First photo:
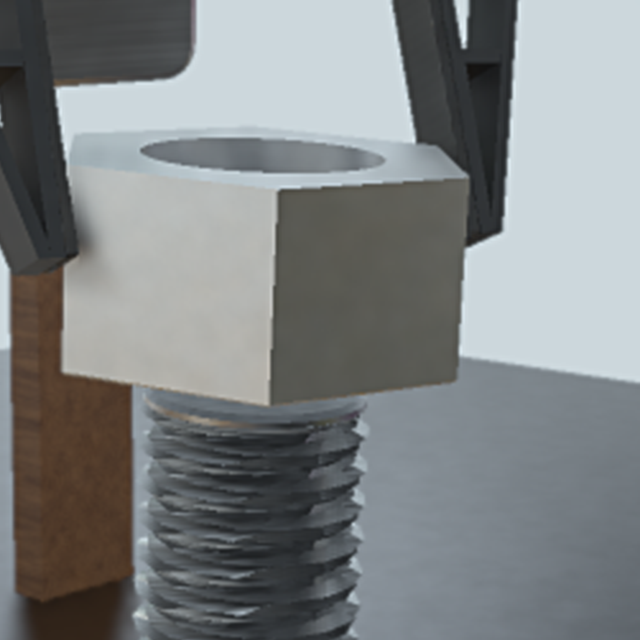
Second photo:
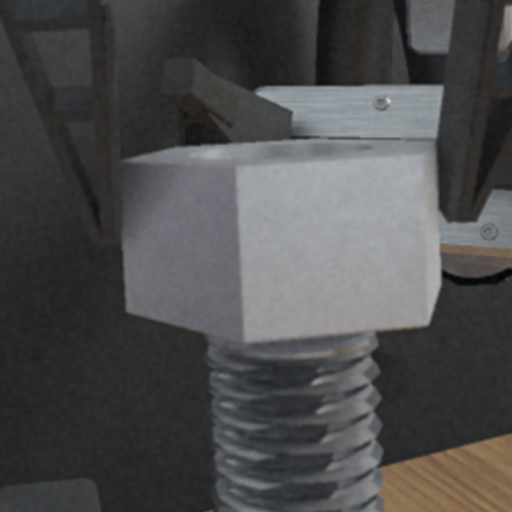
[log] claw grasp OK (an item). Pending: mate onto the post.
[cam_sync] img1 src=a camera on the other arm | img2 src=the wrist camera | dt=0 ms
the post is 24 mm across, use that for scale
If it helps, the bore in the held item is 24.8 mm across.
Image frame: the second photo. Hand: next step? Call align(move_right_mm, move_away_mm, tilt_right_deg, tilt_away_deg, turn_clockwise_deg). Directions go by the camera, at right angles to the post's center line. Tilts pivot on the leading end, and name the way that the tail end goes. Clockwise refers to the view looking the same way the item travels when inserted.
align(-0.1, 0.3, 0, 0, 0)
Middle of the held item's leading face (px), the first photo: (255, 352)
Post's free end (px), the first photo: (255, 387)
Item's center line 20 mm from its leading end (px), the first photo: (263, 158)
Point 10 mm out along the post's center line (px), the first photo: (259, 291)
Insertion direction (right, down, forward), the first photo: [-0.05, 0.98, 0.20]
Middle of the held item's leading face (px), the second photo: (287, 299)
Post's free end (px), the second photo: (288, 324)
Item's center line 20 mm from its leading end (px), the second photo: (280, 153)
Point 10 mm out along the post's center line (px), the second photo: (284, 252)
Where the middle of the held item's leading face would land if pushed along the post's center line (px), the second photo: (288, 325)
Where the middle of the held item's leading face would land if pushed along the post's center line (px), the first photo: (254, 386)
